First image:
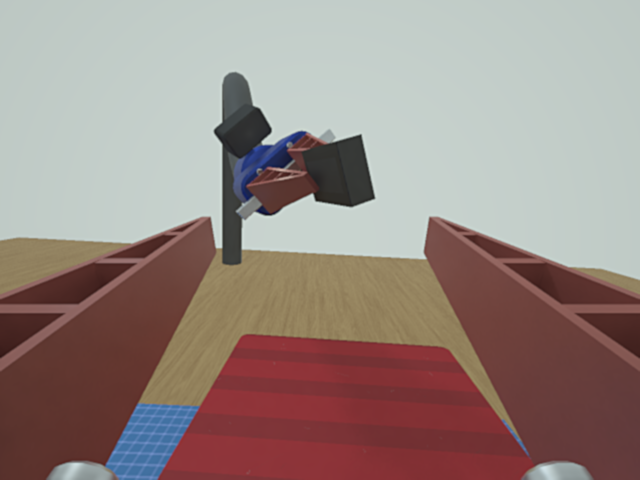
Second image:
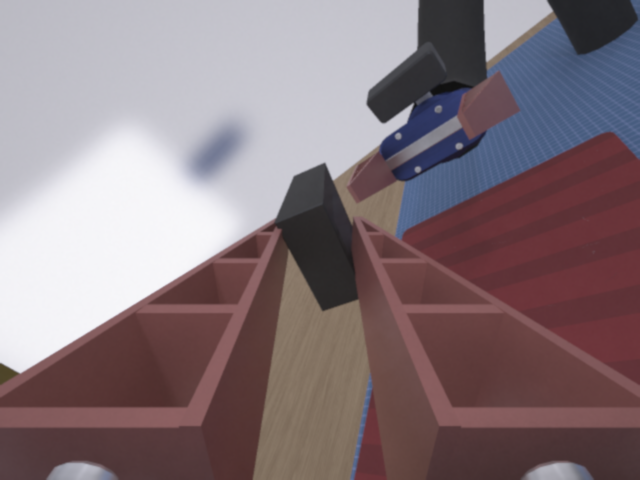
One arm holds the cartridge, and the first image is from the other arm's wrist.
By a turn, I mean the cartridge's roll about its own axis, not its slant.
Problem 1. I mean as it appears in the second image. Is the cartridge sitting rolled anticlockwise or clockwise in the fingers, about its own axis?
Anticlockwise
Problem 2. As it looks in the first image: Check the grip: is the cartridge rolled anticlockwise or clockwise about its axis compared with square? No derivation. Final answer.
Clockwise
